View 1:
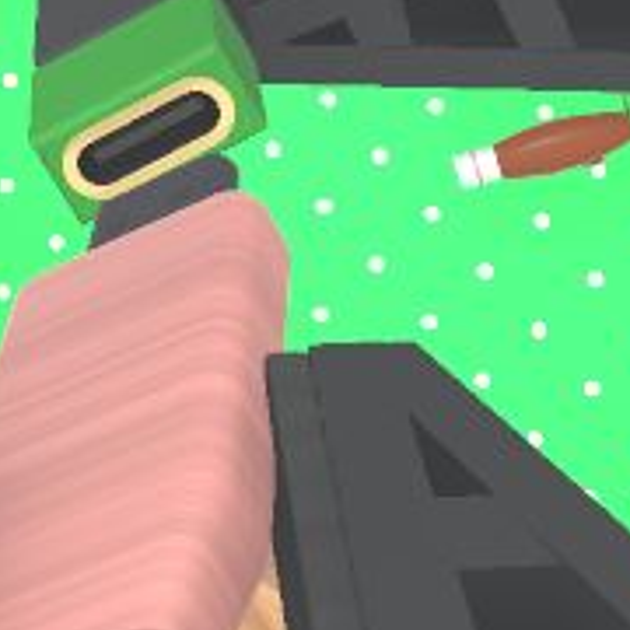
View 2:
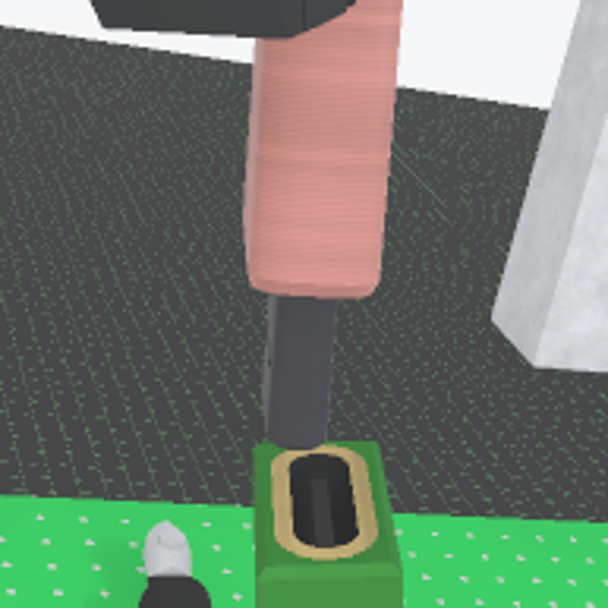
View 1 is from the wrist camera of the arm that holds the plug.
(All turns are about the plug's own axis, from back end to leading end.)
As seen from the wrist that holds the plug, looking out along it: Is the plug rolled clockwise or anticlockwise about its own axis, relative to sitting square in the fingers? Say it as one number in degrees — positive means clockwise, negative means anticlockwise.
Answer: -29
